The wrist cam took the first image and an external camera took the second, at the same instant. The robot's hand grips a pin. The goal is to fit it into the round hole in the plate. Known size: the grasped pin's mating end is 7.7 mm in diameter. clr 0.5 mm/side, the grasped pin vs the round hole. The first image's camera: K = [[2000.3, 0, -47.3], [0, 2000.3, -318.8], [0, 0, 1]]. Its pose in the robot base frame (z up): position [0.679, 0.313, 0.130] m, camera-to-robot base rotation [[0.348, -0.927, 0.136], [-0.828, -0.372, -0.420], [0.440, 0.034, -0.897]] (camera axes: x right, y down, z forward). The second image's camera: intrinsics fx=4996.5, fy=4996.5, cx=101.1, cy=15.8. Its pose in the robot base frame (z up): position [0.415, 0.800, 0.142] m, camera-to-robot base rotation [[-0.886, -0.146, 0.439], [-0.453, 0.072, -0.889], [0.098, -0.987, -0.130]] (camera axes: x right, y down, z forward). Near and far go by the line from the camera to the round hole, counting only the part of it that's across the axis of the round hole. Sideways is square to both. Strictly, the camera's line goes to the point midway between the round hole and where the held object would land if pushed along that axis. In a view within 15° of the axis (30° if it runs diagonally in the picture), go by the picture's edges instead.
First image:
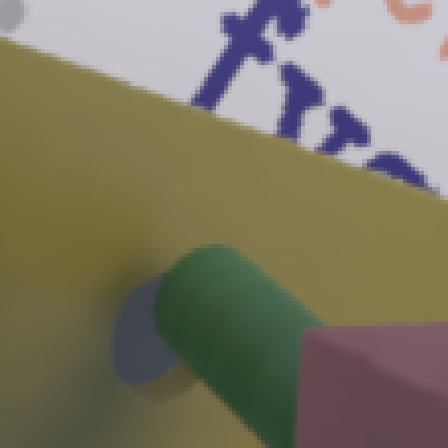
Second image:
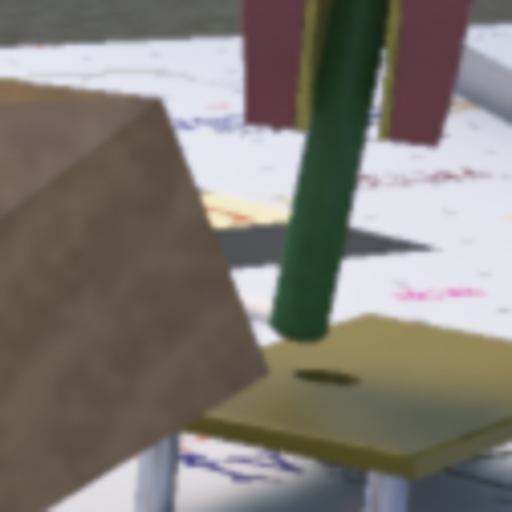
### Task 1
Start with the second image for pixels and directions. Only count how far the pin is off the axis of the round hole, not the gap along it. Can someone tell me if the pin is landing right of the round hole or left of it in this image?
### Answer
It's landing left of it.

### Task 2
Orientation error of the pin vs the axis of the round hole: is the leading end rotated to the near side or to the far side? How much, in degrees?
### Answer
Far side, 7°

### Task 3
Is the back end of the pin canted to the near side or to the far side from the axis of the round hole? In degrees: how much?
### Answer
Near side, 7°

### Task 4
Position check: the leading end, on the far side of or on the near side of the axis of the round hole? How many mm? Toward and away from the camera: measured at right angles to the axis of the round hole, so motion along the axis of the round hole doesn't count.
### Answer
Near side, 0.5 mm

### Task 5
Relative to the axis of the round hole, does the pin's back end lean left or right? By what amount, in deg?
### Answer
Right, 5°

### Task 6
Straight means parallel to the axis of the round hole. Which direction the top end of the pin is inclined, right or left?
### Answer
It is inclined to the right.

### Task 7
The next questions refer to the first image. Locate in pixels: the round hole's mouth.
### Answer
(167,336)

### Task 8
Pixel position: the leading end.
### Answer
(202,297)

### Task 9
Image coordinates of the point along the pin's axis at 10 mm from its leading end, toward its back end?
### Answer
(275,365)

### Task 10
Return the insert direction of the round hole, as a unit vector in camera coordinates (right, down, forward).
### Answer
[-0.44, -0.03, 0.90]

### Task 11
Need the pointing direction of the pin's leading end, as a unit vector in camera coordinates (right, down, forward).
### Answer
[-0.33, -0.12, 0.94]

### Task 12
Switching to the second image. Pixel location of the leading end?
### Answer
(296,334)

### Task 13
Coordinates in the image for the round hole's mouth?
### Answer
(327,377)

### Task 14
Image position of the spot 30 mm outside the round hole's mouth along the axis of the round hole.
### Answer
(351,144)

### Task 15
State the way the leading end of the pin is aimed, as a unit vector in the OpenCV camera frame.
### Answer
[-0.18, 0.95, 0.25]

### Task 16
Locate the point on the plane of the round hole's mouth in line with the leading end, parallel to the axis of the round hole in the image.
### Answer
(292,374)

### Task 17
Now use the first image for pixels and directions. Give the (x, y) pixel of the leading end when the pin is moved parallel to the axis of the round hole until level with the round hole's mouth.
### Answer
(160,273)

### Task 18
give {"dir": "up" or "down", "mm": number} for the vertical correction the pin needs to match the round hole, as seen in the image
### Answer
{"dir": "down", "mm": 3.3}

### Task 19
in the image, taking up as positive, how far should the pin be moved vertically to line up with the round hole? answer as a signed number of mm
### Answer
-3.3 mm

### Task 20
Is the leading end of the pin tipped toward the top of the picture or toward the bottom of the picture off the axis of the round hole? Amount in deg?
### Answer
Up, 8°

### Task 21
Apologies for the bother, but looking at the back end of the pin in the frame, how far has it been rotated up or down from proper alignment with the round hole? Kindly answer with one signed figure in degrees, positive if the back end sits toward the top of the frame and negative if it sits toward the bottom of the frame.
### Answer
-8°
